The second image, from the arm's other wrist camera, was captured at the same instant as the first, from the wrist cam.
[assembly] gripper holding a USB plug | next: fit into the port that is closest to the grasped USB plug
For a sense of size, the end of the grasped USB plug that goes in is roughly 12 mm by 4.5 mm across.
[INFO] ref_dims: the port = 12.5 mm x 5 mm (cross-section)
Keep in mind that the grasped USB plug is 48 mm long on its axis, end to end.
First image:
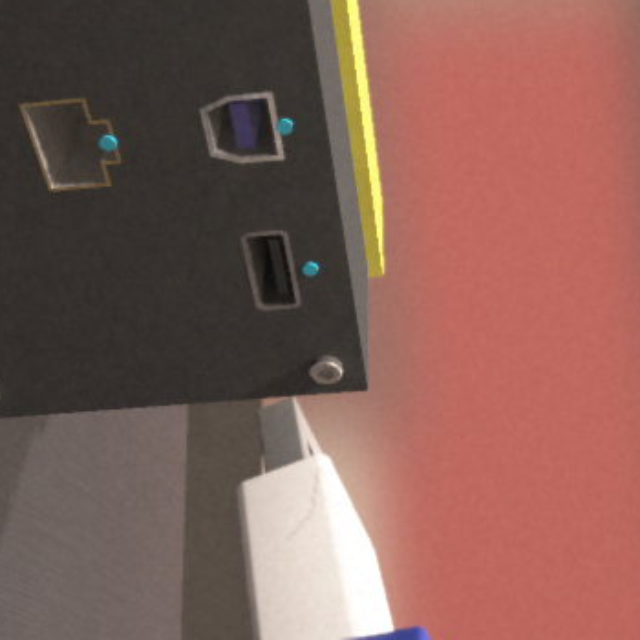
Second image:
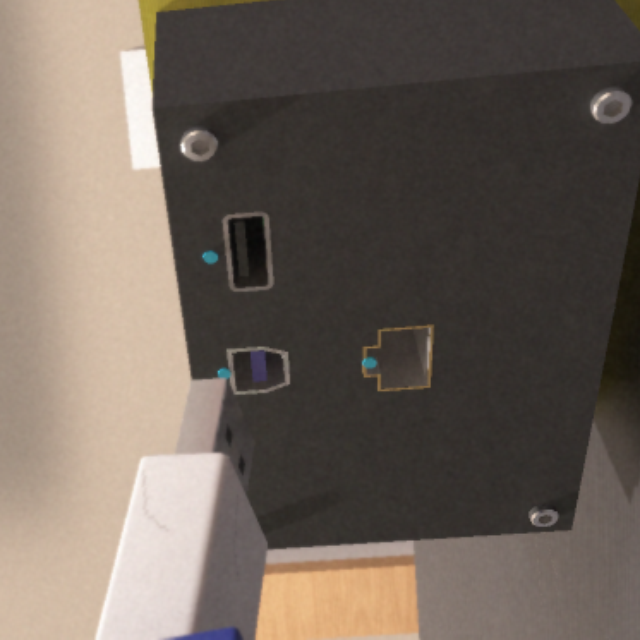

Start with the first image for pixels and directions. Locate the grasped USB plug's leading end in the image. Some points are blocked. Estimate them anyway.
[292, 438]
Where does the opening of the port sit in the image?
[271, 271]
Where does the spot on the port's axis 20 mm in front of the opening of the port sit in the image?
[260, 380]
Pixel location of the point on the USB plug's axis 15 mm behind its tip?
[311, 541]
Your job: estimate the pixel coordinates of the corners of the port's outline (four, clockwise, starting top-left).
[245, 237], [282, 233], [296, 304], [260, 307]
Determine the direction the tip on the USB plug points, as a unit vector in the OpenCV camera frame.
[-0.17, -0.51, 0.84]
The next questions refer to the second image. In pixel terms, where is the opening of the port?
[248, 252]
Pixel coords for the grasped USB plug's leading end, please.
[223, 411]
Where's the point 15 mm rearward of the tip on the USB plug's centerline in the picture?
[202, 523]
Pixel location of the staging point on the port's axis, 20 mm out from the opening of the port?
[257, 353]
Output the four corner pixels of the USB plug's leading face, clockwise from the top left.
[190, 378], [228, 376], [255, 442], [219, 443]
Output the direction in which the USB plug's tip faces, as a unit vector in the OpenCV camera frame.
[0.19, -0.66, 0.73]
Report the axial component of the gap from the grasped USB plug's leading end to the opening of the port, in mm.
29
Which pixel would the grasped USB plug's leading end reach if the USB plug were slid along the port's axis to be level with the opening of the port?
[216, 254]
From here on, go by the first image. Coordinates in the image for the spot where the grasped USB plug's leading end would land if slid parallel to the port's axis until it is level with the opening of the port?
[304, 269]
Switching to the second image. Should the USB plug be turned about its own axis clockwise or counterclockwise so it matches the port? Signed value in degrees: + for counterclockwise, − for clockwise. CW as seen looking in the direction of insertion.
-11
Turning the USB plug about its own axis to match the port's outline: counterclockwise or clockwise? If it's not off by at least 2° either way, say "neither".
Clockwise
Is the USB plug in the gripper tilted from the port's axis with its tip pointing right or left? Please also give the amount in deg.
11° right
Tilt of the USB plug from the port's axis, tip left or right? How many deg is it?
11° right
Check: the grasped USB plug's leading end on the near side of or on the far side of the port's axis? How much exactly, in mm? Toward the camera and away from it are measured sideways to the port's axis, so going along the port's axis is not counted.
0 mm
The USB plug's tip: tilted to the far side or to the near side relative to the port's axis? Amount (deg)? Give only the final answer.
4° to the near side
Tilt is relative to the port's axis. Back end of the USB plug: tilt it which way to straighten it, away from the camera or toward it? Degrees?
Toward the camera, 4°
